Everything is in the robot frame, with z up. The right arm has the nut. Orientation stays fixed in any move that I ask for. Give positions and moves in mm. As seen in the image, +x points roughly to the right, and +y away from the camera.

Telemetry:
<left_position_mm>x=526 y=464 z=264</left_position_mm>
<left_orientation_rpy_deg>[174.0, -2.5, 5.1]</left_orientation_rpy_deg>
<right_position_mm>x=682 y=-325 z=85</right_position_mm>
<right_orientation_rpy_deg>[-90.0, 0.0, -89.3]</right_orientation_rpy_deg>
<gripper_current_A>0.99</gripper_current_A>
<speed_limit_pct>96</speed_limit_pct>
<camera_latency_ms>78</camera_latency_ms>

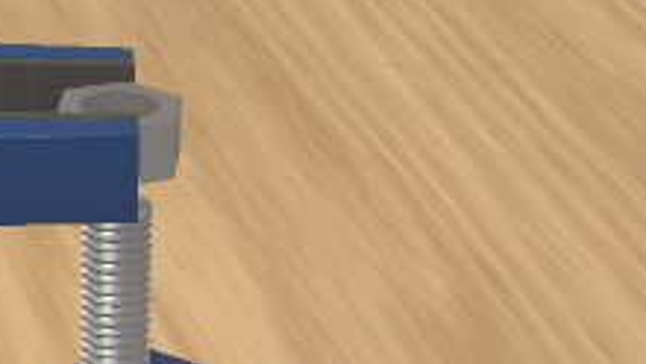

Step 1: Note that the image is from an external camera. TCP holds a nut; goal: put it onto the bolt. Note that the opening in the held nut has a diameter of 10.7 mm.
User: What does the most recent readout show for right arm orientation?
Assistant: [-90.0, 0.0, -89.3]
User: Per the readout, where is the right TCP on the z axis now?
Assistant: 85 mm
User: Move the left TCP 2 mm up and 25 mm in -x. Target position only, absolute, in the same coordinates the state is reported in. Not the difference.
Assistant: x=501 y=464 z=266
